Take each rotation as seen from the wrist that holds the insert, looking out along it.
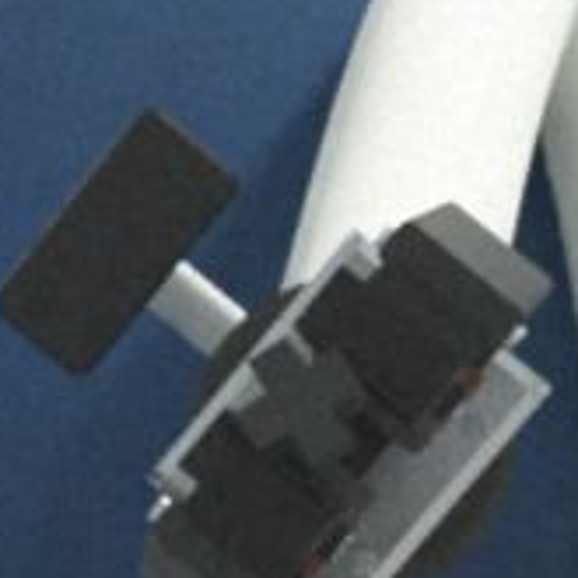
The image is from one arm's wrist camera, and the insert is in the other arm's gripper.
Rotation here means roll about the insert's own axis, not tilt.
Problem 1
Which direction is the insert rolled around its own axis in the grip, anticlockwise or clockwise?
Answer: anticlockwise
